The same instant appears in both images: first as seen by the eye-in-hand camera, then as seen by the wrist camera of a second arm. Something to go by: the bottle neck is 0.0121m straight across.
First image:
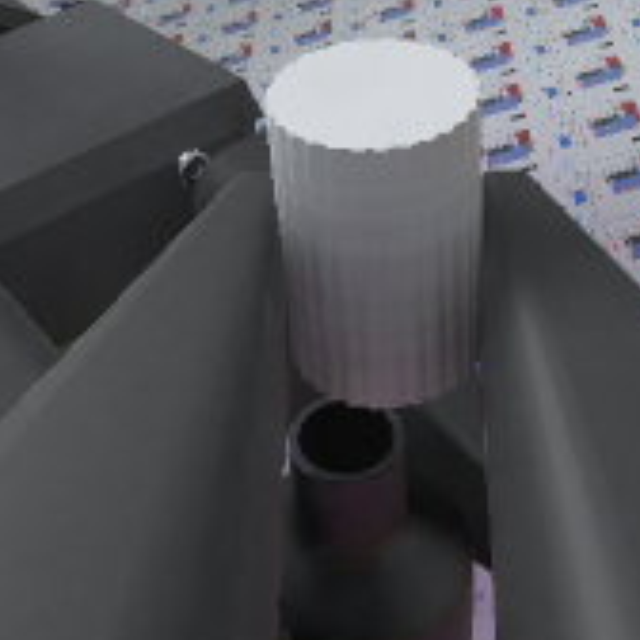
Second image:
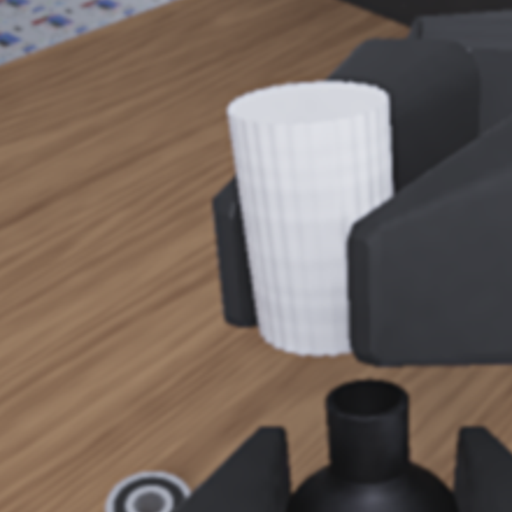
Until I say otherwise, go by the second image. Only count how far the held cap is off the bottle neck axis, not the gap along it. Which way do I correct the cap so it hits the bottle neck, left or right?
right

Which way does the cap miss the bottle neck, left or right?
left

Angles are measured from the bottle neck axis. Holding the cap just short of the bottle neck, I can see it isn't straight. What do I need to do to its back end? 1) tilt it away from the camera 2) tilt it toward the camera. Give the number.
1

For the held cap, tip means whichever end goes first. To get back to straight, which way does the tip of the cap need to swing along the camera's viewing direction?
Toward the camera

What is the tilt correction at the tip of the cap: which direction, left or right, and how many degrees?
Left, 2°

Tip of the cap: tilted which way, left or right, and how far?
2° to the right

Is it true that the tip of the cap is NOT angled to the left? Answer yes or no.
yes

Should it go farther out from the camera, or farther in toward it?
Farther in toward the camera, 1.3 mm.
